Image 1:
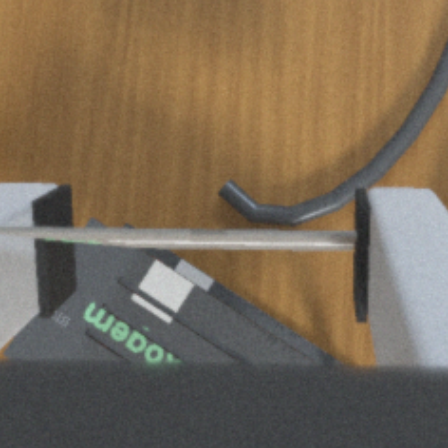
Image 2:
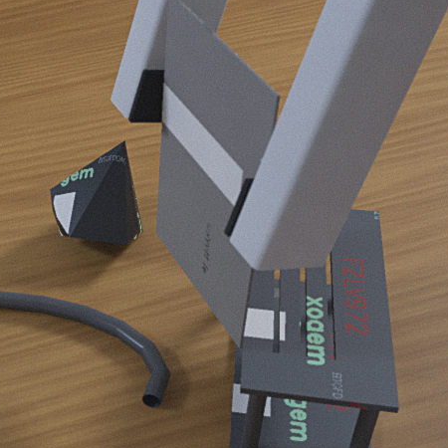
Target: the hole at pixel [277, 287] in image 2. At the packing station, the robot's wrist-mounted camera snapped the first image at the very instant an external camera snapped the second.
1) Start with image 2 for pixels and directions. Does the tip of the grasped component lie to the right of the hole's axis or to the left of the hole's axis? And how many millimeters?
left, 23.8 mm

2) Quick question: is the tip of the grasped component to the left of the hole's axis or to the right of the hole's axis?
left

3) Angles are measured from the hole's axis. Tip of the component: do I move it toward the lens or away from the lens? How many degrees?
Toward the lens, 2°

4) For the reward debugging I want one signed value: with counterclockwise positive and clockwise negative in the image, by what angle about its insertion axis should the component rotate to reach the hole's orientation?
-32°

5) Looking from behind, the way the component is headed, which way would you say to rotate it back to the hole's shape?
Clockwise.
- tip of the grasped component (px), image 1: (244, 247)
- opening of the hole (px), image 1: (209, 338)
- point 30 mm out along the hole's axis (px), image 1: (187, 353)
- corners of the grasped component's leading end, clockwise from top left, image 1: (145, 244), (346, 247), (346, 250), (144, 248)
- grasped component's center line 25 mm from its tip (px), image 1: (230, 244)
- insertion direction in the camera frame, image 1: [0.03, 0.06, 1.00]
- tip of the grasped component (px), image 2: (196, 287)
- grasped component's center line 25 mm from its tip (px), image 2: (202, 225)
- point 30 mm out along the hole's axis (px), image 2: (290, 210)
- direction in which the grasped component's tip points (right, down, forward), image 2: [0.07, 0.73, 0.68]
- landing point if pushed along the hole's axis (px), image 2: (196, 289)
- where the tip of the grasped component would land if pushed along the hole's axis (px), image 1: (245, 247)
